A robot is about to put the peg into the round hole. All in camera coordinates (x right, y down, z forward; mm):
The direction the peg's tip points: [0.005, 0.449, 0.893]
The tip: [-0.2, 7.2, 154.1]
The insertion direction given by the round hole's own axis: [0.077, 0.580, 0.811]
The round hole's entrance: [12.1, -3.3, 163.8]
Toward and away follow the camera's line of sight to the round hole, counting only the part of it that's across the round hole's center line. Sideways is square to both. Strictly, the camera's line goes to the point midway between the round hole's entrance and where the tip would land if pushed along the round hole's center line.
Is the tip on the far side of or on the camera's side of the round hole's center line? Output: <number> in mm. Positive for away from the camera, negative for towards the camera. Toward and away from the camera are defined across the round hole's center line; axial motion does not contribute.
-13.7

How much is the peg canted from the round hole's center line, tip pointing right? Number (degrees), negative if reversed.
-4

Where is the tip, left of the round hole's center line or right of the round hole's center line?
left

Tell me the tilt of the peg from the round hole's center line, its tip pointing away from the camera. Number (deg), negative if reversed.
9
